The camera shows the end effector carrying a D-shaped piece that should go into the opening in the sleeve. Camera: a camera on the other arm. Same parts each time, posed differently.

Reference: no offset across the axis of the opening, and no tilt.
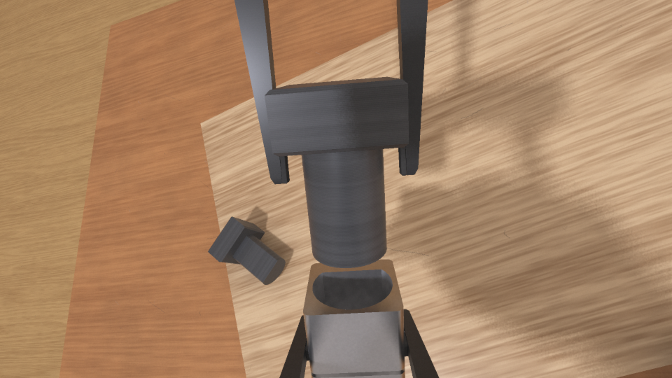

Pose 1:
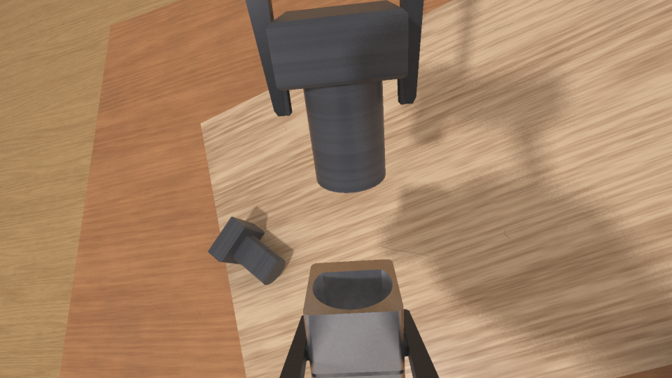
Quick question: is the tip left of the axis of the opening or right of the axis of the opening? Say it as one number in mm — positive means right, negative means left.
2
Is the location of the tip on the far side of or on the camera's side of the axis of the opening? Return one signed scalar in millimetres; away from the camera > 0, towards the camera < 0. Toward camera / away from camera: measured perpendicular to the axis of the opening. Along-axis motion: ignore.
14
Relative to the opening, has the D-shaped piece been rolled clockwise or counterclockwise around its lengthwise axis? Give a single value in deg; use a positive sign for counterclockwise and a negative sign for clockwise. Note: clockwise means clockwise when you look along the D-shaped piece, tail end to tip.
0.3
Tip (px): [350, 174]
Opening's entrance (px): [352, 284]

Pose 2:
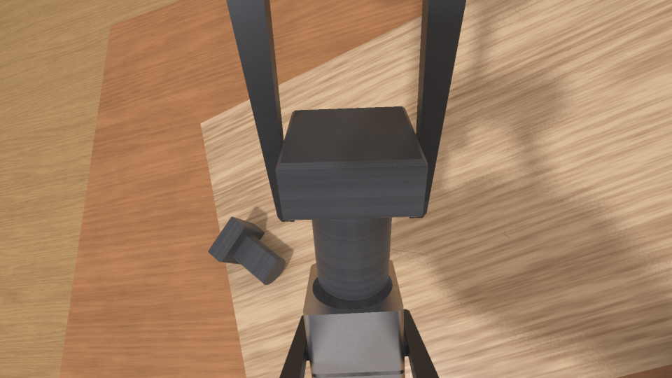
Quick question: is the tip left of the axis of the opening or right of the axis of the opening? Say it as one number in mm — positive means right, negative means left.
0
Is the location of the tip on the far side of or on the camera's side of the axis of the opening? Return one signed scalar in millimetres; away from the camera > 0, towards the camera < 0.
2
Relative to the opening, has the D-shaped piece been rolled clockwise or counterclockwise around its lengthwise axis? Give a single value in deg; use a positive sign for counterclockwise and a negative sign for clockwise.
0.0
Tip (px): [352, 271]
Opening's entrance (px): [352, 284]

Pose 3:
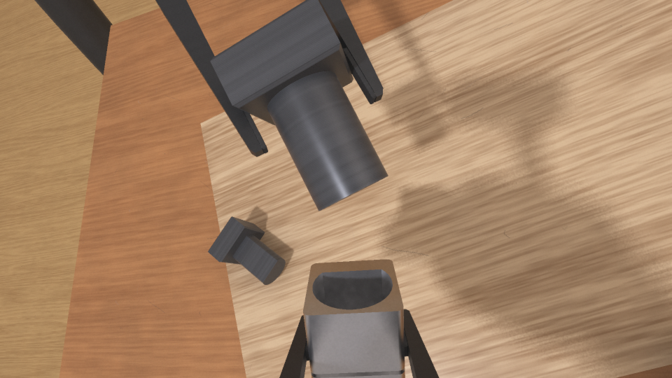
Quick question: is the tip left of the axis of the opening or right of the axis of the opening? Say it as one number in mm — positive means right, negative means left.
2
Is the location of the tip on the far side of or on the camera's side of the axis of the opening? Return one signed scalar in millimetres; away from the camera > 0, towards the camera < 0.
1
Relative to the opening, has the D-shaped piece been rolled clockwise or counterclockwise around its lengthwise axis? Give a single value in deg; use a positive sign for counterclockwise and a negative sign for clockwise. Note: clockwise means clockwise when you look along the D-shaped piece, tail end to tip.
-2.2
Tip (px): [353, 193]
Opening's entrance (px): [352, 284]

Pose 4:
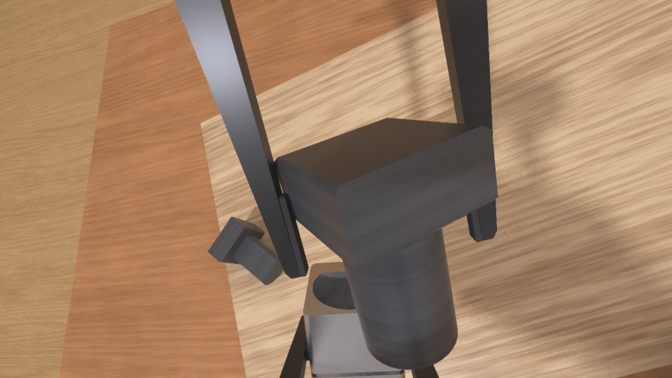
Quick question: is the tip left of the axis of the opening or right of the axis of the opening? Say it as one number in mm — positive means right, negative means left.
14
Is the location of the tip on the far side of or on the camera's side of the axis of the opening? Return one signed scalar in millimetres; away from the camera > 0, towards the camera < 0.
-23
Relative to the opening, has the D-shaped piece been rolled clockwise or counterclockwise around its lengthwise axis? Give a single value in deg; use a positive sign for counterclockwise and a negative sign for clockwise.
28.1
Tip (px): [409, 330]
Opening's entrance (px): [352, 284]

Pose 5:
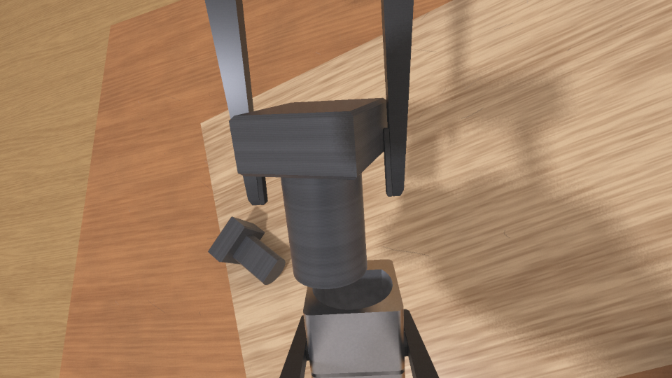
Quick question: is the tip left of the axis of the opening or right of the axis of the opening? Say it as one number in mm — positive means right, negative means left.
-6
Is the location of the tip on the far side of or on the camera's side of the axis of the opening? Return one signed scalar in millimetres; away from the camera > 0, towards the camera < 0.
-1
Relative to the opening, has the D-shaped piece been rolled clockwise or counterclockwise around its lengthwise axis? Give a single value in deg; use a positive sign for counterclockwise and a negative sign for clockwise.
-19.3
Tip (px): [330, 267]
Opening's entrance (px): [352, 284]
